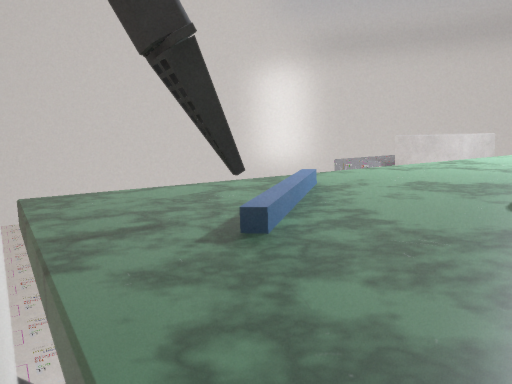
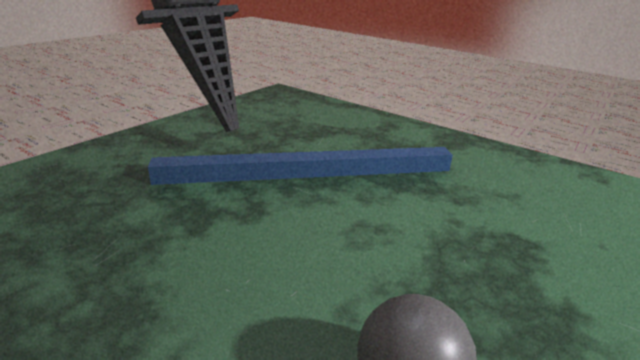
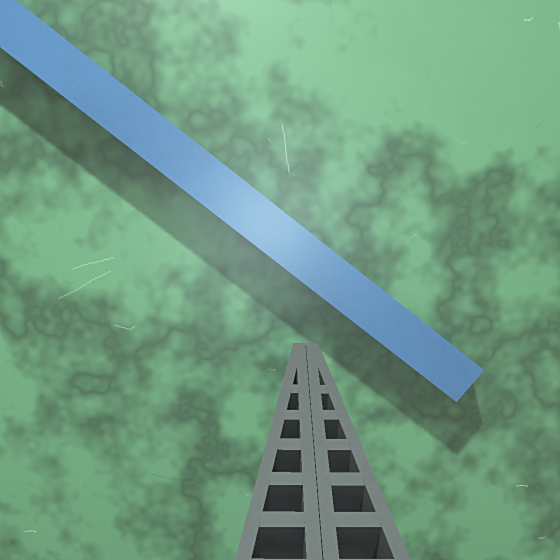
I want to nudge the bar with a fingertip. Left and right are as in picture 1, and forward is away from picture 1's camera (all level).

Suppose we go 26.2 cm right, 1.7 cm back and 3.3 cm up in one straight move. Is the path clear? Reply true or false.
true
